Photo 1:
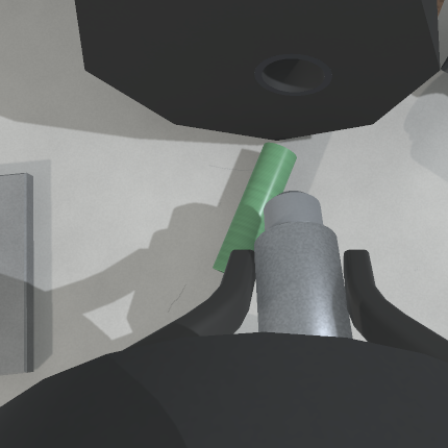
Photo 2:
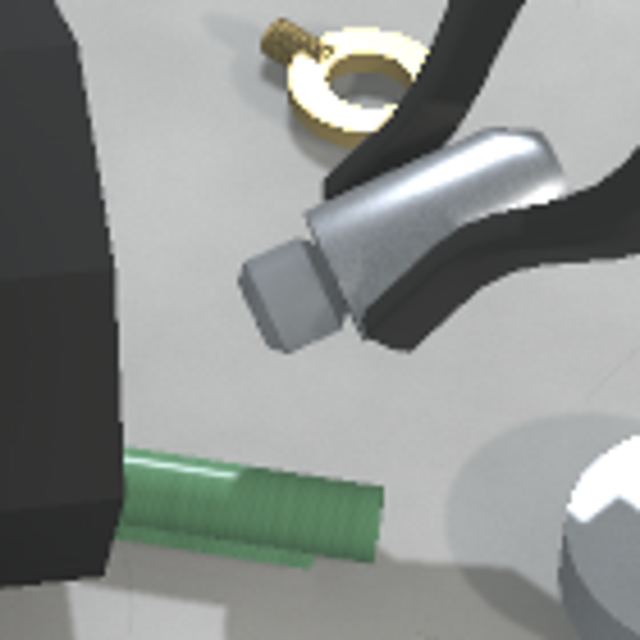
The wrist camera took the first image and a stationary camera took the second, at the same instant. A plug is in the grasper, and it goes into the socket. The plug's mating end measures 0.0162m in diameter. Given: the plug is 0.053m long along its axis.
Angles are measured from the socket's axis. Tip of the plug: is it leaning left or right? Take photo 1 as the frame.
Left.
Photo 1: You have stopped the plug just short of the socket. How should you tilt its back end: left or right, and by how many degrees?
Left, 5°
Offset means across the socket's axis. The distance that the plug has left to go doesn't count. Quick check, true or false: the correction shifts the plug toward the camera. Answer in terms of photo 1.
True
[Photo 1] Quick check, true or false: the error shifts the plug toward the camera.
False
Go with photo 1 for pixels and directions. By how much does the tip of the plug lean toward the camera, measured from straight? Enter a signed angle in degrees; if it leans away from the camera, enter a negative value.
-21°
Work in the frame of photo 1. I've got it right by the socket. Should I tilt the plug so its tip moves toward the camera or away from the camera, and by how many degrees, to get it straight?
Tip toward the camera, 21°
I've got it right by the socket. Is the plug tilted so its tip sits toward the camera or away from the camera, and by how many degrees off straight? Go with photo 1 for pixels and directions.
Tip away from the camera, 21°
